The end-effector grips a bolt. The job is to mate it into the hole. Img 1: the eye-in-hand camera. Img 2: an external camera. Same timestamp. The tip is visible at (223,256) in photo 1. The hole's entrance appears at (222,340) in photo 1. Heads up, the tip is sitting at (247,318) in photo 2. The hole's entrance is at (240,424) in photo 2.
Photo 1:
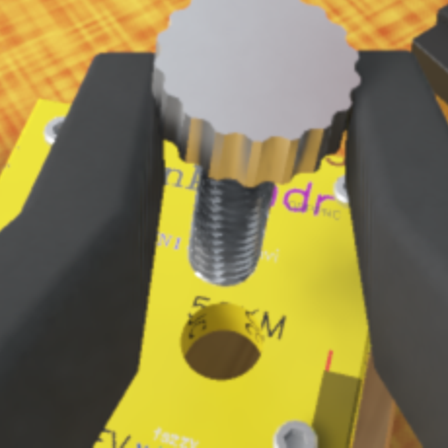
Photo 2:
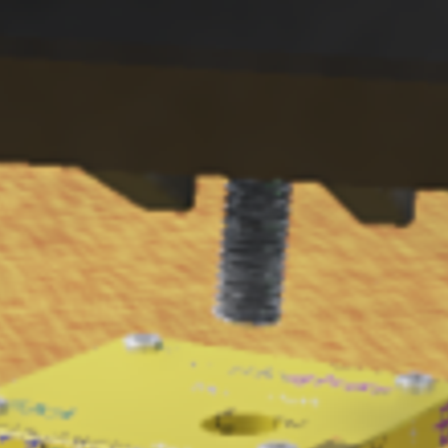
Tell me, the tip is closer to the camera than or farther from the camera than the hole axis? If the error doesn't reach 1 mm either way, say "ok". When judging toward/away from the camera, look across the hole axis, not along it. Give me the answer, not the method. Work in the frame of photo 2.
farther
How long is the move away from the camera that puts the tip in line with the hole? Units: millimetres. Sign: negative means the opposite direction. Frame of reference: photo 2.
-3
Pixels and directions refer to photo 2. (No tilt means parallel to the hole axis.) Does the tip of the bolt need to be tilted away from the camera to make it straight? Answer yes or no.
no
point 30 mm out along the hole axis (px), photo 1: (215,174)
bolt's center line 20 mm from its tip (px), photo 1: (244,138)
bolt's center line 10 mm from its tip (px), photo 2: (254,233)
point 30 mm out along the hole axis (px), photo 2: (230,163)
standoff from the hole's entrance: 12 mm
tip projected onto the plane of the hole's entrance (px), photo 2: (251,417)
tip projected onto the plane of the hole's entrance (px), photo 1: (225,316)
